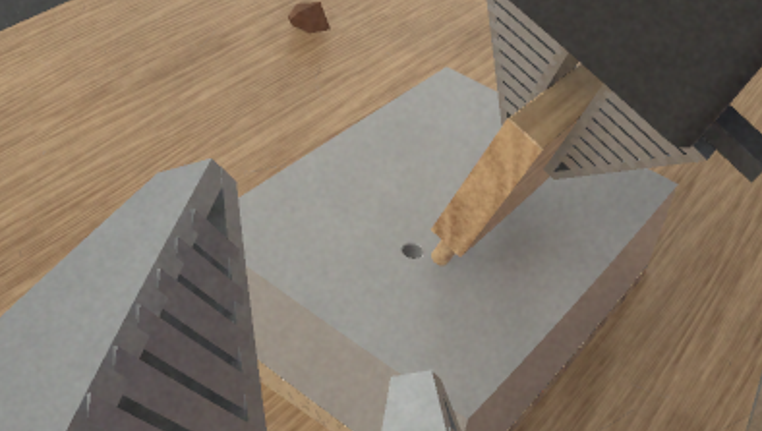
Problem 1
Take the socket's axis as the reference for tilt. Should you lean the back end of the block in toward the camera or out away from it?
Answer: away
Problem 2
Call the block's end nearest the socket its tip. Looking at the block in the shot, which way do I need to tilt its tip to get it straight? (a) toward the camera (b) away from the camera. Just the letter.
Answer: a
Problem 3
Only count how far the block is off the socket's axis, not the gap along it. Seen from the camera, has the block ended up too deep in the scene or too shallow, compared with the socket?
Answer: Too shallow
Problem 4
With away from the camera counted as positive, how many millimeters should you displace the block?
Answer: 3.2 mm
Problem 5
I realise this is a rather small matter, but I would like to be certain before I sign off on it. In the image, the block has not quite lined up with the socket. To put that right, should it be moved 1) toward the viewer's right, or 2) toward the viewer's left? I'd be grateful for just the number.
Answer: 2
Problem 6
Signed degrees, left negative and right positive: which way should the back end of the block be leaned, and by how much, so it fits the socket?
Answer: -17°
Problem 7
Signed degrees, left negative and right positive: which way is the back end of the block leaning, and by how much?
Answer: +17°
